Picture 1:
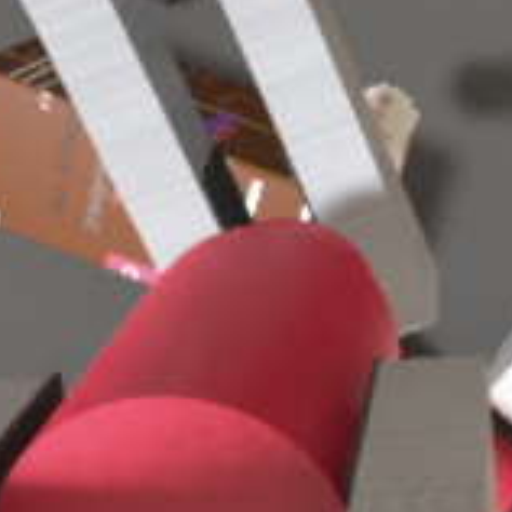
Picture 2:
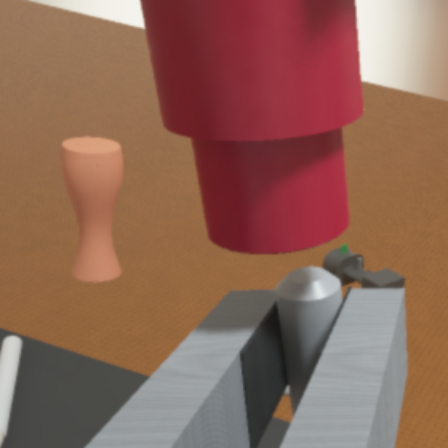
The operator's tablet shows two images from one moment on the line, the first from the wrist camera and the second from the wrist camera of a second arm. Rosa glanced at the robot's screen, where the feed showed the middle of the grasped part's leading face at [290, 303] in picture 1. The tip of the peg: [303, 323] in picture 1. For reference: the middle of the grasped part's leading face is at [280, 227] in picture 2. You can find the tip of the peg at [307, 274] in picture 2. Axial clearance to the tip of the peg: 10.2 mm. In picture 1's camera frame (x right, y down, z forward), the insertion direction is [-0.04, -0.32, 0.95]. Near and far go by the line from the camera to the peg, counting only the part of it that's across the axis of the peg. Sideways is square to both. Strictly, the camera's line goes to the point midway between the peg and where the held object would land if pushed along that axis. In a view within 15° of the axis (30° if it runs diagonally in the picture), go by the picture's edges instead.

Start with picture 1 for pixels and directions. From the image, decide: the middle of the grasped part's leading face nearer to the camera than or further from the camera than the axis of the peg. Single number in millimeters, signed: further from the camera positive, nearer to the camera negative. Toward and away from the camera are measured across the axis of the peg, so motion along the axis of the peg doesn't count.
-5.1
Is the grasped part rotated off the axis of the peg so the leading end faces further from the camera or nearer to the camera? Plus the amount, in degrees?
0°
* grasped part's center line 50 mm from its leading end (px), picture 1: [211, 483]
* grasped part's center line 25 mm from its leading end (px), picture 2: [257, 49]
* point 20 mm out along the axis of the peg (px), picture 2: [293, 151]
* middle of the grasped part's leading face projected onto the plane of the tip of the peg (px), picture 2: [288, 290]
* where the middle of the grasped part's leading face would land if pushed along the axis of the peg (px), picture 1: [301, 278]
